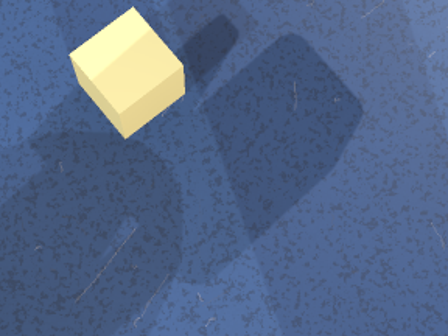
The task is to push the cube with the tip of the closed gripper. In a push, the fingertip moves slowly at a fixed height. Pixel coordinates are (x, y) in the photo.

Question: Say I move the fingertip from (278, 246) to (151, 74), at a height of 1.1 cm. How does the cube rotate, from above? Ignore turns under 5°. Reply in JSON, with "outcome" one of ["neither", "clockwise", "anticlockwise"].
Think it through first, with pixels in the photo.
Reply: In the photo, it goes mostly up.
The center of mass is at (129, 74).
The push's line passes right of the center of mass.
Pushing up, right of the center of mass, turns it counterclockwise.
Answer: {"outcome": "anticlockwise"}
